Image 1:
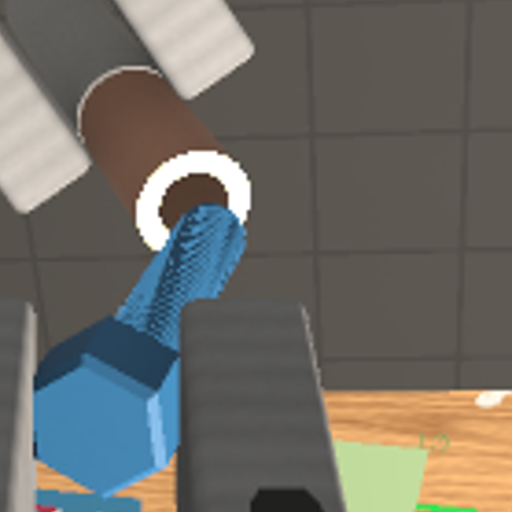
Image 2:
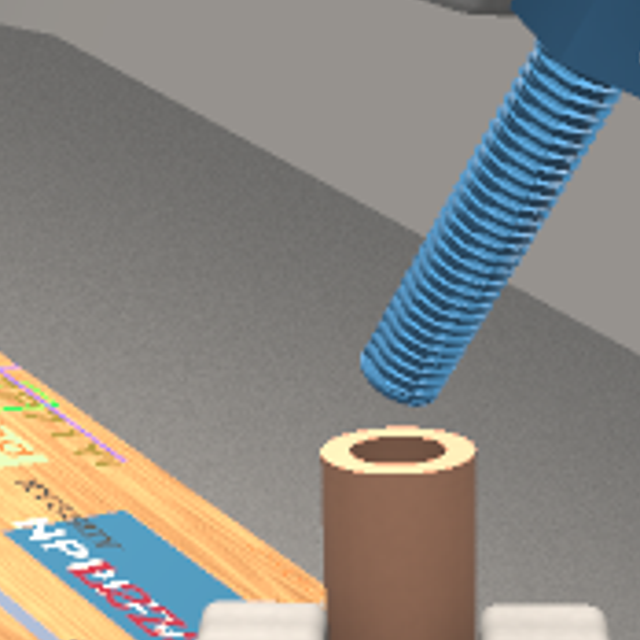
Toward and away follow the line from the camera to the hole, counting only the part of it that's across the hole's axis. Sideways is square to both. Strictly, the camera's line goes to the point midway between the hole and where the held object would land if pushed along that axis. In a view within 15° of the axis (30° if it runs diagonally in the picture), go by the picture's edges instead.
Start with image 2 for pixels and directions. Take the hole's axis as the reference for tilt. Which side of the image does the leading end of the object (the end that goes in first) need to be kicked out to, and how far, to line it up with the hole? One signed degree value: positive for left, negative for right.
-26°
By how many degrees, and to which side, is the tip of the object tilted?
26° to the left
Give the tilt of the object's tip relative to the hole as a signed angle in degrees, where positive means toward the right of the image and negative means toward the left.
-26°
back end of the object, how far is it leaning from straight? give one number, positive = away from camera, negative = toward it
-24°
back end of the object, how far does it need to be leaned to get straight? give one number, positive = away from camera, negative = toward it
+24°
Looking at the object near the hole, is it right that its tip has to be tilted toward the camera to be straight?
Yes
